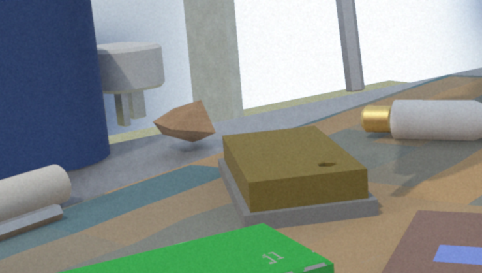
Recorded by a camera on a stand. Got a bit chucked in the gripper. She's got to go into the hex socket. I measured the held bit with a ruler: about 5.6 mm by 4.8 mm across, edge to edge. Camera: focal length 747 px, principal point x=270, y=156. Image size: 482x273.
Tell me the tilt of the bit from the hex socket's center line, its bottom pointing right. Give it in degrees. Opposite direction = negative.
+4.0
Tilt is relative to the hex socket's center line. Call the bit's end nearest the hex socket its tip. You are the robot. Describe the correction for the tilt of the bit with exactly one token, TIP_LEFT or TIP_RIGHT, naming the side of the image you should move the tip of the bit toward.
TIP_LEFT
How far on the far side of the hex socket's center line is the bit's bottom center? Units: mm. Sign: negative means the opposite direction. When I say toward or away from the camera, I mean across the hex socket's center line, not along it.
-7.6
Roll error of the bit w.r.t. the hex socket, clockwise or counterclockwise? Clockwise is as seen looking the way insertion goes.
Counterclockwise
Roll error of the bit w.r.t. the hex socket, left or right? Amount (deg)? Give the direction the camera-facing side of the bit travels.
23.9° right
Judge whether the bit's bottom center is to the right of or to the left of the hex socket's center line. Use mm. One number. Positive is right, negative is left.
+9.5
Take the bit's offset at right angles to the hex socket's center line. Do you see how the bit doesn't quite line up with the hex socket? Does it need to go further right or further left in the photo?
It needs to go further left.
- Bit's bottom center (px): x=355, y=90
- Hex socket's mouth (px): x=327, y=163
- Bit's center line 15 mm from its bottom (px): x=349, y=38
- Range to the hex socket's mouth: 23.0 cm
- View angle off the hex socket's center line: 75.1°
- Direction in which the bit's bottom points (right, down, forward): [0.13, 0.98, 0.17]
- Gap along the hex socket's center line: 23.4 mm
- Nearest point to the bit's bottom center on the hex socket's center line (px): x=323, y=88
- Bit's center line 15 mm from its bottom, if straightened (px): x=353, y=38
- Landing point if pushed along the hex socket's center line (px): x=359, y=169
